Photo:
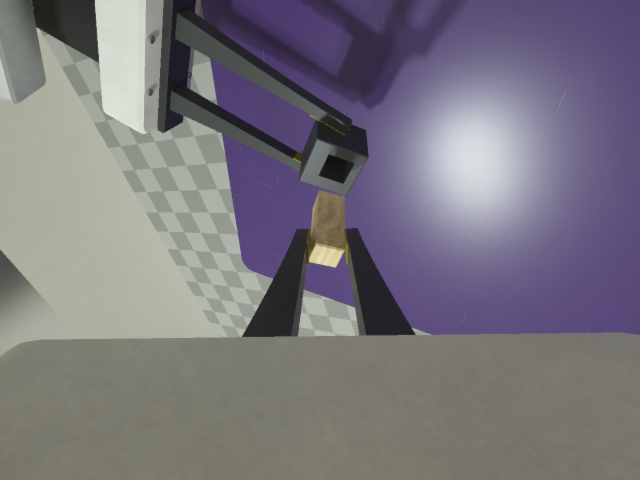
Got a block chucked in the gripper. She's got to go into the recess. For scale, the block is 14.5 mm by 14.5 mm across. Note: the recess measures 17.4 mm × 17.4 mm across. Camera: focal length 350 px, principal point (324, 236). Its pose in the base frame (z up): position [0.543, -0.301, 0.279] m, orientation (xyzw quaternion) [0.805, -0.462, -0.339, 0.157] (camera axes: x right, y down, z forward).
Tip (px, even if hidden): (328, 201)
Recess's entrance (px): (336, 169)
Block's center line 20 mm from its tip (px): (327, 226)
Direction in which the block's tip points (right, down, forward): [0.03, -0.73, 0.69]
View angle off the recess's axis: 36°
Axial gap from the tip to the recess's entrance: 0.030 m
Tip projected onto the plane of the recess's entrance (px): (329, 170)
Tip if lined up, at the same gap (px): (335, 201)

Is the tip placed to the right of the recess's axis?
No

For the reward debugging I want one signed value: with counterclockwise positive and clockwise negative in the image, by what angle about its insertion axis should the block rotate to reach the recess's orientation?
-5°

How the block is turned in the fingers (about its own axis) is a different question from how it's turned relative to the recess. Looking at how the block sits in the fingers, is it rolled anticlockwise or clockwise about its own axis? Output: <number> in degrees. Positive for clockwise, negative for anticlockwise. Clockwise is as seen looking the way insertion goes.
+17

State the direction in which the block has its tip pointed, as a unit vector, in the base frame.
[0.00, 0.40, -0.92]

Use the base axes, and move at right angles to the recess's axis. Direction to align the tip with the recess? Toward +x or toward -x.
+x

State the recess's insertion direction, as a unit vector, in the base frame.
[0.00, 0.40, -0.92]

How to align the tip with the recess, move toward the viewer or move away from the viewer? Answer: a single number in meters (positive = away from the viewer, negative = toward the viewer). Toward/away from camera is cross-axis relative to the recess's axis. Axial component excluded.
0.000

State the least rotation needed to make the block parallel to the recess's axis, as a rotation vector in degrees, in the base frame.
[0, 0, 0]
